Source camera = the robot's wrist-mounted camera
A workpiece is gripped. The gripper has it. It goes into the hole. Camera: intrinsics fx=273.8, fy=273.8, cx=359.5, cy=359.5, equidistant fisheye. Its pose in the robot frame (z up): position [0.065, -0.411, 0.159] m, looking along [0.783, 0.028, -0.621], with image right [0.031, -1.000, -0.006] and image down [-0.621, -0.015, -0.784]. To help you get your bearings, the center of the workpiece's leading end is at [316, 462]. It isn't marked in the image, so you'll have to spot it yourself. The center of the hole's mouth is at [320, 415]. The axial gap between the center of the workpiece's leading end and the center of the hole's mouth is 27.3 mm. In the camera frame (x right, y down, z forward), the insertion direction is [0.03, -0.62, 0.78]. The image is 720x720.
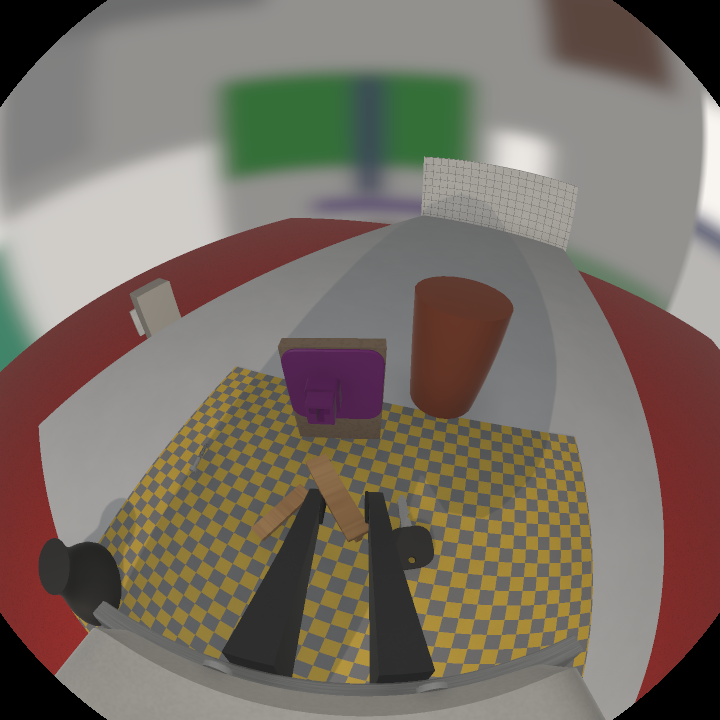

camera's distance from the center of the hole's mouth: 14.1 cm
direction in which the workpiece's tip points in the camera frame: [-0.49, -0.54, 0.69]
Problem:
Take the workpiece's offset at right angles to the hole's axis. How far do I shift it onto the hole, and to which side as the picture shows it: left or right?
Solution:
1.8 mm to the left
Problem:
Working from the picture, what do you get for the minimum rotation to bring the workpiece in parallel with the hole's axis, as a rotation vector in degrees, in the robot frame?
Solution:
[0, 0, -31]
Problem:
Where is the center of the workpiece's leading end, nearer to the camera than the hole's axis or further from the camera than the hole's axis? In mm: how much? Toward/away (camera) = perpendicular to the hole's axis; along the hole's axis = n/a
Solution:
0.7 mm further
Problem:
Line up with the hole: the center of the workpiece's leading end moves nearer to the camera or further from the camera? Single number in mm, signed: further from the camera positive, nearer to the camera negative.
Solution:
-0.7
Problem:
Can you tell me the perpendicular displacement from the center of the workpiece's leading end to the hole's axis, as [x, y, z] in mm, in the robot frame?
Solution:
[0.0, 1.6, 1.1]
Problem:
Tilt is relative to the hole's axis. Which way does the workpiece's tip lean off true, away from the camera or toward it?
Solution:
Away
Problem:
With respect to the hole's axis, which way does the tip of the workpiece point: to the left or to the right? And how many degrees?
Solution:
30.3° left
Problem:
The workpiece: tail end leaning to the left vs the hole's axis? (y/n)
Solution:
no
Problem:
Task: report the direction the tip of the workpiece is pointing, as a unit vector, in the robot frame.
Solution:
[0.86, 0.52, 0.00]
